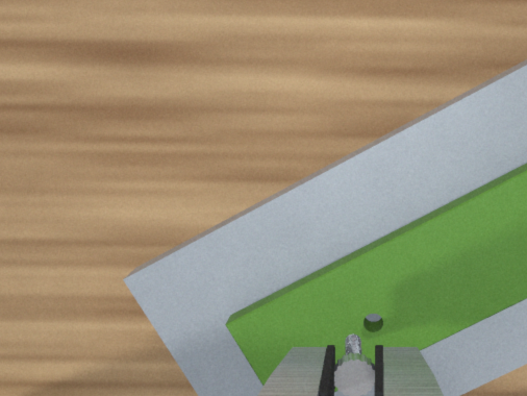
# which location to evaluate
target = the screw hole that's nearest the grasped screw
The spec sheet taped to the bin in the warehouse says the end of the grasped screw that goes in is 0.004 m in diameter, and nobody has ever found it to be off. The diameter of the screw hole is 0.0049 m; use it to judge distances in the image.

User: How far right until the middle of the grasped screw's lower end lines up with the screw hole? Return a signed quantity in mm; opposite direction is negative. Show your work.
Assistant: Tip at (353, 340), screw hole at (373, 322)
Gap along the axis ≈ 2.7 mm
Pushed straight in, it lands at (353, 336)
Its miss has a component of 19.1 px left
Scale that way ≈ 4.06 px/mm
Offset = 19.1 / 4.06 = 4.7 mm
Answer: +4.7
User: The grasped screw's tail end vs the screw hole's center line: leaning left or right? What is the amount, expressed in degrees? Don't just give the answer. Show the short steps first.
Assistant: Tip at (353, 340)
10 mm back along its center line: (354, 360)
If it were straight, that would be at (351, 356)
The difference has a component of 2.4 px right
At about 4.32 px/mm, that's 2.4 / 4.32 = 0.6 mm
Its tail end leans asin(0.6 / 10) = 3° that way, so its tip points left
Answer: Right, 3°
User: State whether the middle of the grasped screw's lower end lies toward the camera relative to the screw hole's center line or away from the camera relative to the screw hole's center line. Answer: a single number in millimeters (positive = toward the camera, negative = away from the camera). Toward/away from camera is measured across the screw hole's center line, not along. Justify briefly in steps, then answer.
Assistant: Tip at (353, 340), screw hole at (373, 322)
Gap along the axis ≈ 2.7 mm
Pushed straight in, it lands at (353, 336)
Its miss has a component of 15.0 px away from the camera
Scale that way ≈ 3.81 px/mm
Offset = 15.0 / 3.81 = 3.9 mm
Answer: -3.9
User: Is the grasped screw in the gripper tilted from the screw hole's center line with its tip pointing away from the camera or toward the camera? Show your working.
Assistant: If it were straight, the grasped screw would be seen about 22° from end-on
It's seen about 27° from end-on
Its tail end leans 27 - 22 = 5° away from the camera, so its tip points toward the camera
Answer: Toward
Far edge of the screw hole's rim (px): (372, 332)
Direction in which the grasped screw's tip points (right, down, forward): [-0.05, -0.37, 0.93]
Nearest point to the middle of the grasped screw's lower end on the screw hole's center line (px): (373, 326)
